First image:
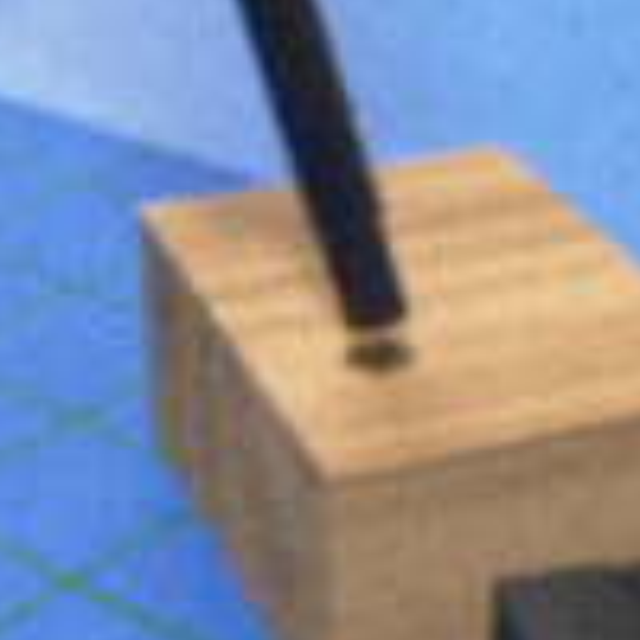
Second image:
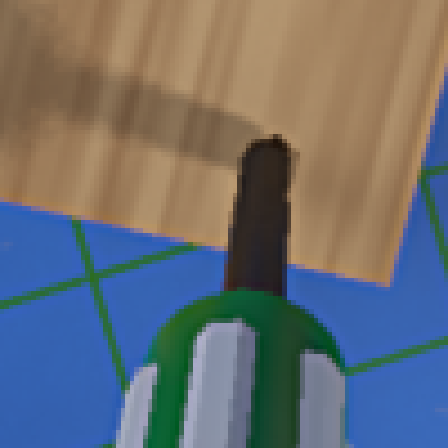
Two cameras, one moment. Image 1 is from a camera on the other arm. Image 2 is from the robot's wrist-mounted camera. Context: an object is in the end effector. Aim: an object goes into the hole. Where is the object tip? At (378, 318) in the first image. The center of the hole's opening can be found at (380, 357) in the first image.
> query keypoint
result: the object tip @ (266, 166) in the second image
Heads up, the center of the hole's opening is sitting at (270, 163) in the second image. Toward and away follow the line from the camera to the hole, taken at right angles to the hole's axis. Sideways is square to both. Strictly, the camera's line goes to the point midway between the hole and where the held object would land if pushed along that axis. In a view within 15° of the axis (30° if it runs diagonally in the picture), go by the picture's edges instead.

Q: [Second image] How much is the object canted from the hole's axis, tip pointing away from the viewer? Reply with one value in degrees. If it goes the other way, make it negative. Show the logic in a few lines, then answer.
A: Tip at (266, 166)
30 mm back along its center line: (252, 308)
If it were straight, that would be at (300, 247)
The difference has a component of 39.8 px away from the viewer
At about 9.75 px/mm, that's 39.8 / 9.75 = 4.1 mm
Its back end leans asin(4.1 / 30) = 8° that way, so its tip points toward the viewer
Answer: -8
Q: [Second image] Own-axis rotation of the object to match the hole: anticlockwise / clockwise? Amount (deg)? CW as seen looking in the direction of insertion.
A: clockwise, 15 degrees
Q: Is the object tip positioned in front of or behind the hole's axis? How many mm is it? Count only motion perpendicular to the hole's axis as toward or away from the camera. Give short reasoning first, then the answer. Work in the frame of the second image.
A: The second image: tip at (266, 166), hole at (270, 163)
The first image: tip at (378, 318), hole at (380, 357)
Let g be the gap along the axis, d the offset away from the second image's camera, and s the offset to the right in the second image
s ≈ -0.7 mm
In the second image it looks 0.1 mm out along the axis: 0.28 g + 0.96 d = 0.1
In the first image it looks 3.4 mm out along the axis: 0.88 g - 0.41 d - 0.25 s = 3.4
Solving: g = 3.3 mm, d = -0.8 mm
Answer: in front, 0.8 mm
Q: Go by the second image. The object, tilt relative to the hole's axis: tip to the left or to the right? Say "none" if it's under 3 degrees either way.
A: right
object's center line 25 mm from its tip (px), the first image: (296, 62)
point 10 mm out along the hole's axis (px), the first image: (379, 254)
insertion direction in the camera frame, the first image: [0.08, 0.95, 0.29]
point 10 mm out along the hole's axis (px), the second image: (281, 187)
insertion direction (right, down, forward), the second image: [-0.09, -0.08, 0.99]
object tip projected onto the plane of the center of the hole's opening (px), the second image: (262, 159)
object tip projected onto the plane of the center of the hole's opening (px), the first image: (378, 351)
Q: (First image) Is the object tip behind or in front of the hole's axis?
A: behind
